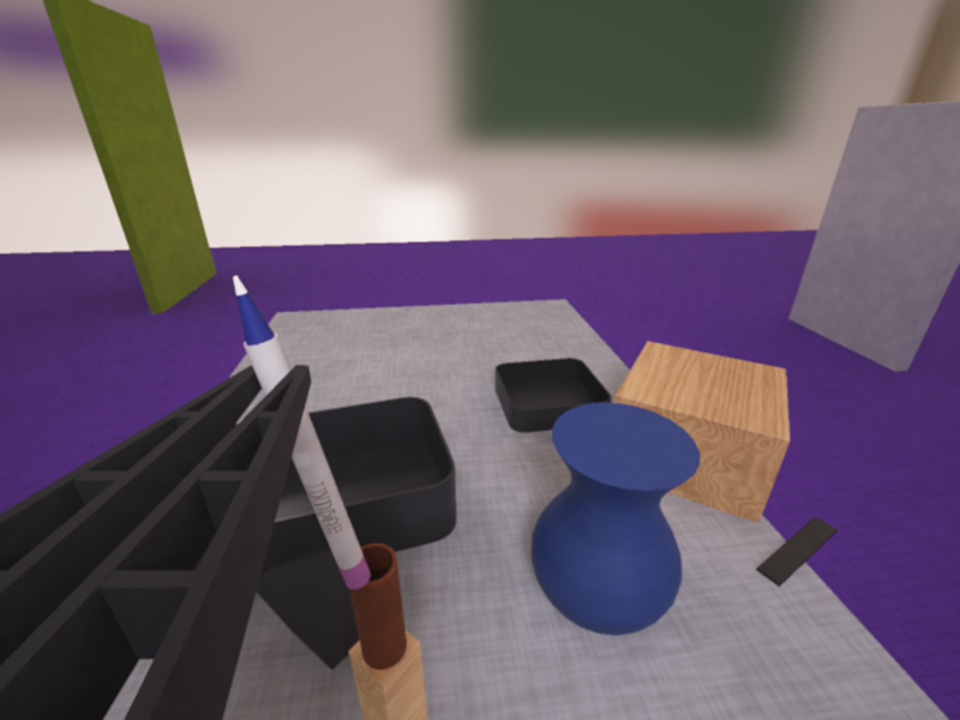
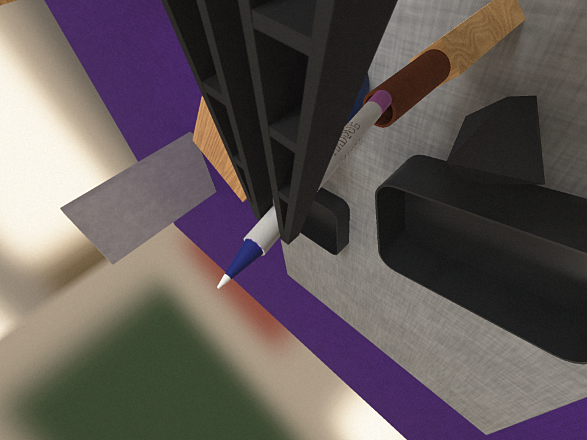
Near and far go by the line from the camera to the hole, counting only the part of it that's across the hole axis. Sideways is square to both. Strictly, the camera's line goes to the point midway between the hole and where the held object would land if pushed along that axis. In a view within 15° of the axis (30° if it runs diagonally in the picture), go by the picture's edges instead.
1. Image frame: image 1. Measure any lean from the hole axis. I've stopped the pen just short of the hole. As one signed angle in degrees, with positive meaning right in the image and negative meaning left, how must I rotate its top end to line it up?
8°

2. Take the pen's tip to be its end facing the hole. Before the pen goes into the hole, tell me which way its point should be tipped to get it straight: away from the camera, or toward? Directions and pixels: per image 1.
Away

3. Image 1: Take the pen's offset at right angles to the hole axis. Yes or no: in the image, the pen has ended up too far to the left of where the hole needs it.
Yes

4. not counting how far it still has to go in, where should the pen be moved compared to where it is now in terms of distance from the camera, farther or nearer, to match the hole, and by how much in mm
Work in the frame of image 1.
farther, 7.9 mm

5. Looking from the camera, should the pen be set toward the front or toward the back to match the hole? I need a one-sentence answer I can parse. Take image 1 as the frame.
It should be set toward the back.

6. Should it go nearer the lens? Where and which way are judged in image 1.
No
